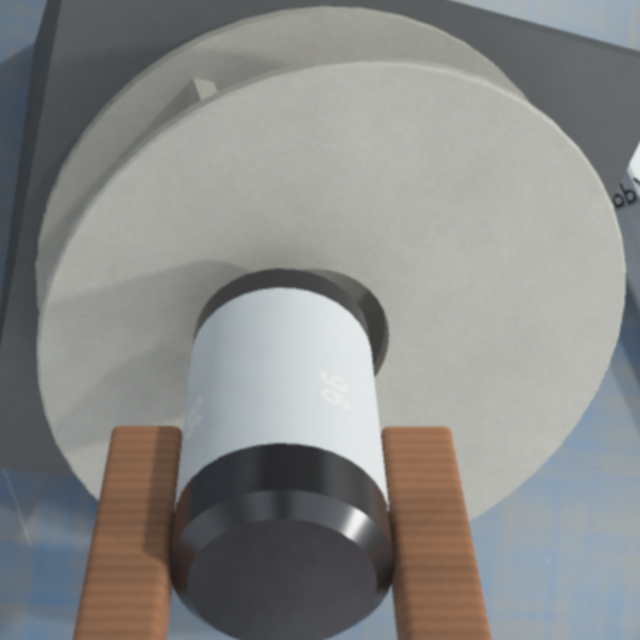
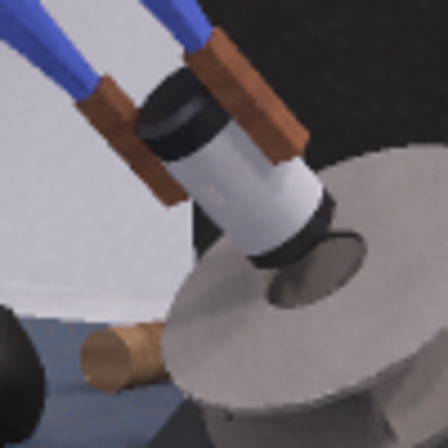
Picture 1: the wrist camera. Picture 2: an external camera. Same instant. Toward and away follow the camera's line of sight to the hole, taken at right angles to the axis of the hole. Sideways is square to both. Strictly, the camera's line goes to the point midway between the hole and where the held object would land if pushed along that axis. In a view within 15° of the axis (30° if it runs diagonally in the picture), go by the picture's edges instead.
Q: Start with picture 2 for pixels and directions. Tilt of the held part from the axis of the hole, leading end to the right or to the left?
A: right
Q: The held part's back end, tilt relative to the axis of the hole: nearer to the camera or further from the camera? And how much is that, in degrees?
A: 4.4 degrees further
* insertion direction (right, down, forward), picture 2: [0.38, 0.68, 0.63]
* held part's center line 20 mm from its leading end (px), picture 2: (243, 174)
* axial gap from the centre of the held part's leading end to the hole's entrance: 4.9 mm
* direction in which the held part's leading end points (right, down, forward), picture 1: [-0.01, -0.61, 0.79]
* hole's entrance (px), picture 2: (314, 268)
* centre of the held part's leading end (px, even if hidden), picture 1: (281, 334)
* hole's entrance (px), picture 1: (300, 348)
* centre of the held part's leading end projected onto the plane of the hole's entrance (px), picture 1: (274, 315)
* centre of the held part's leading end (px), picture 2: (298, 237)
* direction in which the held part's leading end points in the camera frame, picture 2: [0.55, 0.62, 0.56]
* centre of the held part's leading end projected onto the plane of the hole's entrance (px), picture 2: (307, 253)
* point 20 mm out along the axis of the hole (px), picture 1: (331, 433)
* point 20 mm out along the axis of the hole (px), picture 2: (274, 200)
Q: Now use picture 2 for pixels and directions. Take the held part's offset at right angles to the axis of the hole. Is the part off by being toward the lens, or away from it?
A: Away from the lens, 7.1 mm.
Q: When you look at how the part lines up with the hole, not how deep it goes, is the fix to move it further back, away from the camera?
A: No
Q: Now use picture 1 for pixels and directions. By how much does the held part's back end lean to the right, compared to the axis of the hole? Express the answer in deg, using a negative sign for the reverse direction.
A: -10.8
